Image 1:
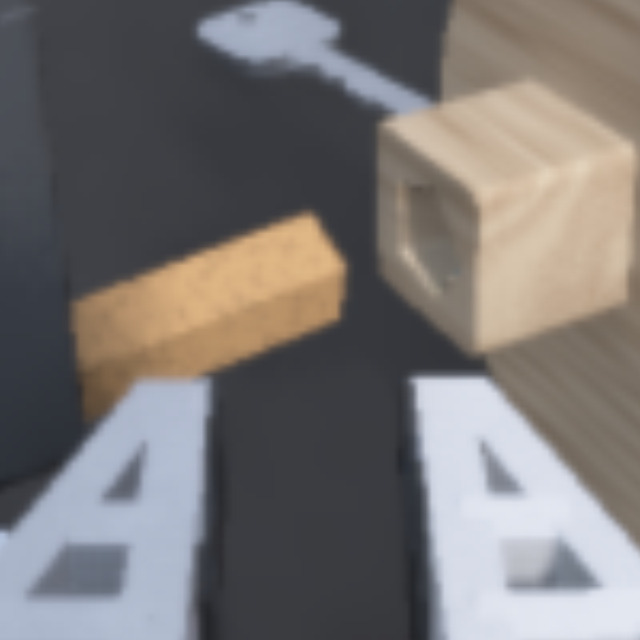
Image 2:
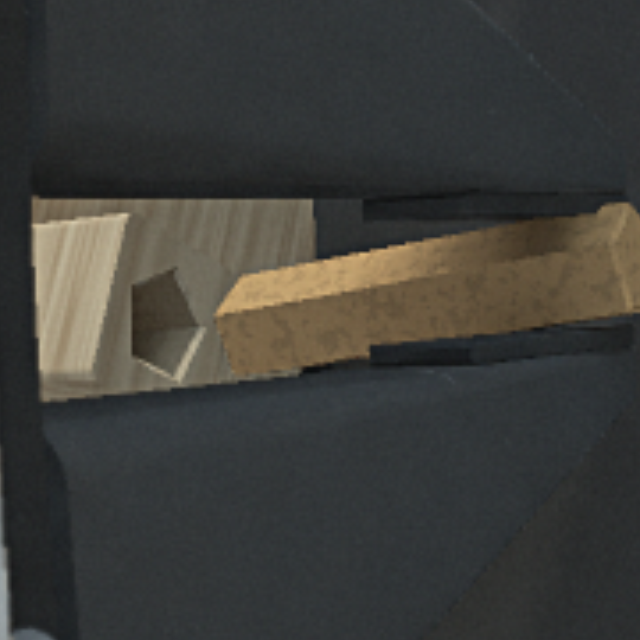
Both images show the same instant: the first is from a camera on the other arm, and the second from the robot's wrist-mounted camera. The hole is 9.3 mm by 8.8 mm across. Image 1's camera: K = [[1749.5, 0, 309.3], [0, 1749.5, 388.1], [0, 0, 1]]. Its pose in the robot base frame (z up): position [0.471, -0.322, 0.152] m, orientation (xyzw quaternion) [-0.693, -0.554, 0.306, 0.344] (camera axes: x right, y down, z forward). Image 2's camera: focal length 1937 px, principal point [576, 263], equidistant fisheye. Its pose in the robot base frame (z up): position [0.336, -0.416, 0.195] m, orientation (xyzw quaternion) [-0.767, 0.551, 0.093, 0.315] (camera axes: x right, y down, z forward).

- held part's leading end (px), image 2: [245, 330]
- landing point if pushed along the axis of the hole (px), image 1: [418, 233]
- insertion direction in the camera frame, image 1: [0.88, -0.30, 0.36]
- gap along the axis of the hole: 9.3 mm
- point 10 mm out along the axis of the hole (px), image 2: [252, 317]
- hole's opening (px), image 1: [425, 238]
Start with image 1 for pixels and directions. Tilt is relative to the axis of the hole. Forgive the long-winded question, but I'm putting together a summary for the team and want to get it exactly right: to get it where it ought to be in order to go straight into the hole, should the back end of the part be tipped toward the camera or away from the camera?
Away
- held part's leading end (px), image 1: [318, 264]
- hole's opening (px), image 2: [166, 324]
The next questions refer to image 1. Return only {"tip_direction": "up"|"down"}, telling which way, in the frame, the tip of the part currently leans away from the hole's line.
{"tip_direction": "up"}
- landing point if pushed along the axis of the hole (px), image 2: [164, 336]
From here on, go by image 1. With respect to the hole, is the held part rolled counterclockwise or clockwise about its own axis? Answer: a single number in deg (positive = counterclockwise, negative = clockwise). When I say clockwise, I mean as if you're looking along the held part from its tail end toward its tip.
24
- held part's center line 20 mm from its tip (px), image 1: [97, 351]
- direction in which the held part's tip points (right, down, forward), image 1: [0.83, -0.36, 0.43]
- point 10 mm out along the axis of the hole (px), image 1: [317, 272]
